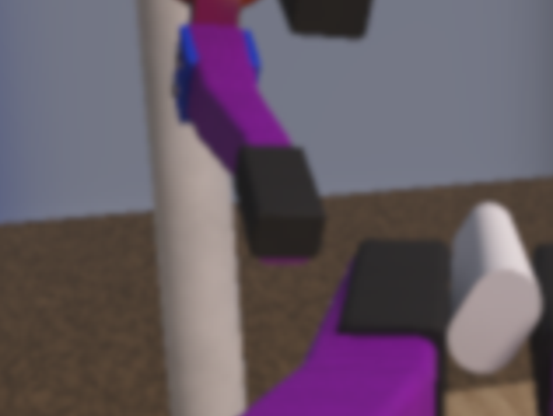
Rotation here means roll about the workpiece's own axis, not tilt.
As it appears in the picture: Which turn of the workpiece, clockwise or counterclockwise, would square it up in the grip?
counterclockwise
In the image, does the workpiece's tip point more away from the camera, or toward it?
away
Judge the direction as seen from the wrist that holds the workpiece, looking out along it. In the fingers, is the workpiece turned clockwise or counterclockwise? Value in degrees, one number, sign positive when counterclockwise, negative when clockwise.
-31
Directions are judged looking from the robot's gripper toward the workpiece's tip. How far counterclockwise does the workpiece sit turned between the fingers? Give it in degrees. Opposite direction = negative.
-31
